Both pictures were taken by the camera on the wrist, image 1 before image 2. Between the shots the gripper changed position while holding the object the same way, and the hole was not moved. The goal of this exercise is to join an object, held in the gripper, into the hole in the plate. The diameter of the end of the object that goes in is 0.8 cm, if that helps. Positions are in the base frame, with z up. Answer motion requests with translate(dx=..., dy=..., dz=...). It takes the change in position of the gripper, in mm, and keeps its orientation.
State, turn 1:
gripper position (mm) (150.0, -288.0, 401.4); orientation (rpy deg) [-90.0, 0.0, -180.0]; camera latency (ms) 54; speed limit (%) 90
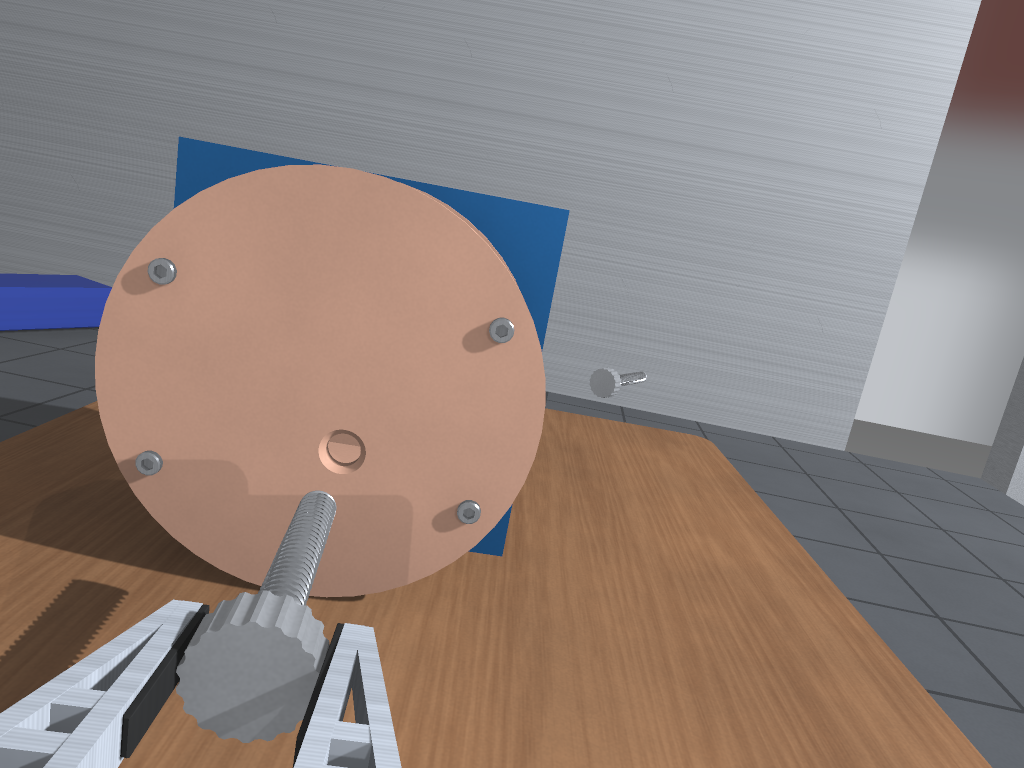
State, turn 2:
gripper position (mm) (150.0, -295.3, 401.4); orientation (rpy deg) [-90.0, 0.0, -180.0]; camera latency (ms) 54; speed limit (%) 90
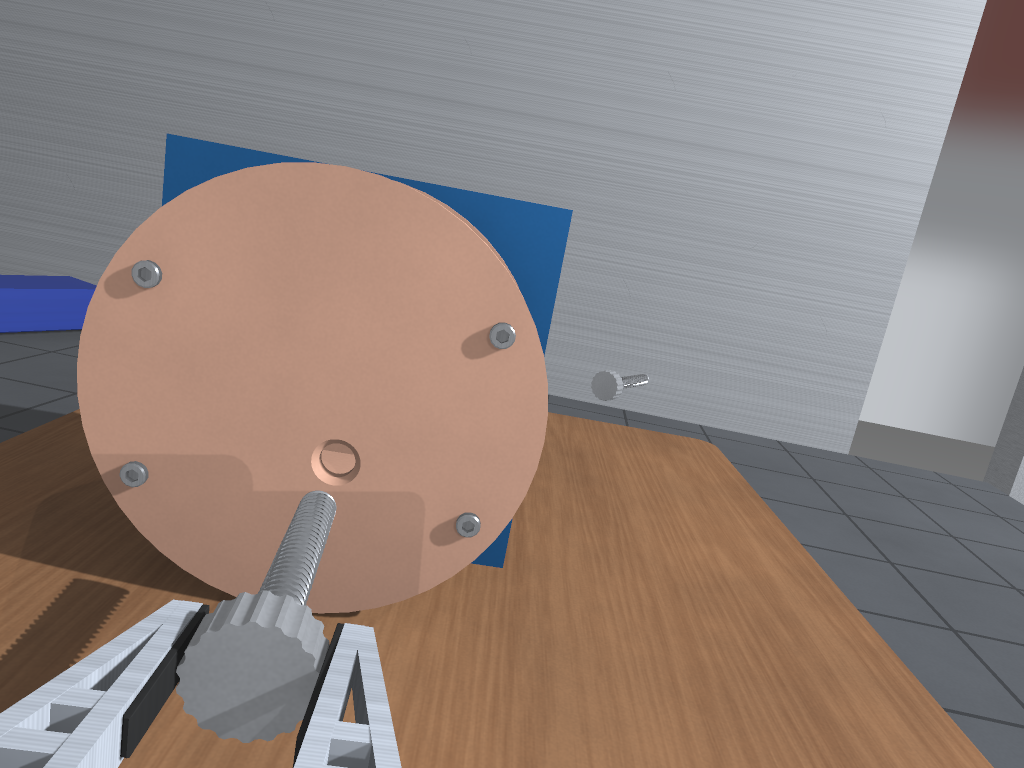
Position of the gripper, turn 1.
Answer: (150.0, -288.0, 401.4)
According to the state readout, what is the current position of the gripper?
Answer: (150.0, -295.3, 401.4)
